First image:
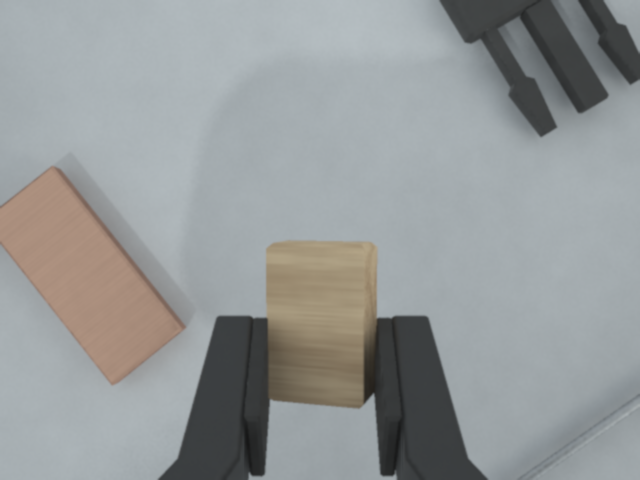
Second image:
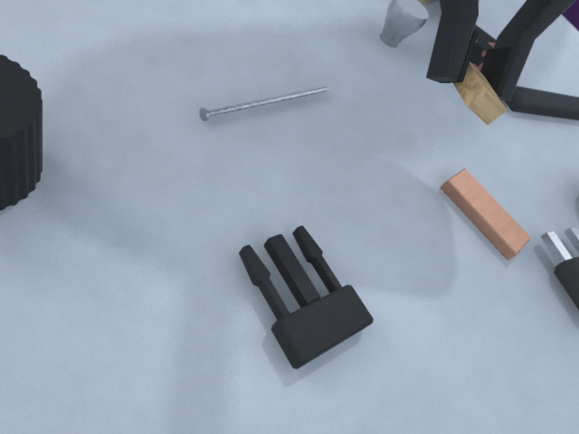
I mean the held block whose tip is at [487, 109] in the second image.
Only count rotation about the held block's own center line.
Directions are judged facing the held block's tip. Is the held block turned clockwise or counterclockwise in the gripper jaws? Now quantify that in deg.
18 degrees clockwise
